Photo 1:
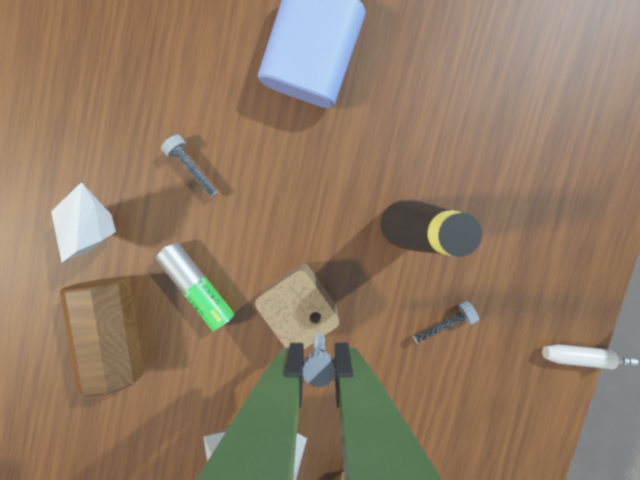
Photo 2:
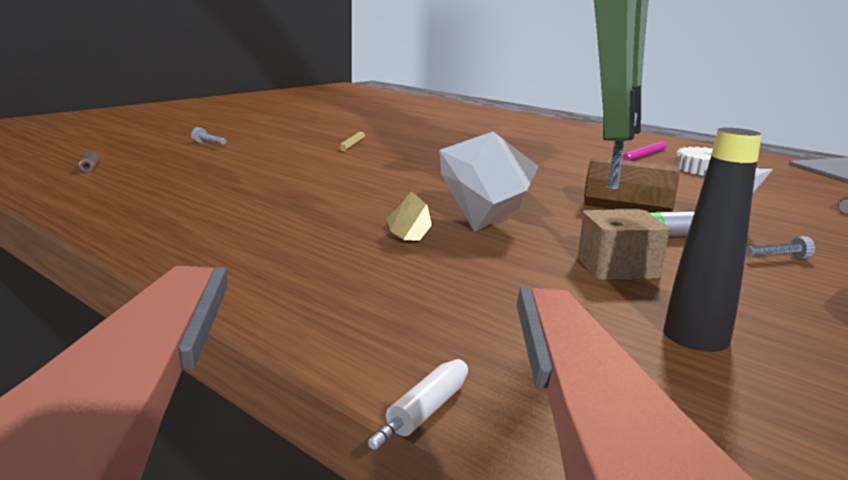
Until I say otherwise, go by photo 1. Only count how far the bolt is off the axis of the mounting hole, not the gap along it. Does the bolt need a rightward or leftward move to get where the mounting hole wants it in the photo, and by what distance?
Leftward, 1.7 mm

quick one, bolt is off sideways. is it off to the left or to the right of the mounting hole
to the right

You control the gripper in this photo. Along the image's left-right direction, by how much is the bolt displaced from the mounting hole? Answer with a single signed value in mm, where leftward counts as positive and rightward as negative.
-1.7 mm

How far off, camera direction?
4.0 mm too far from the camera.
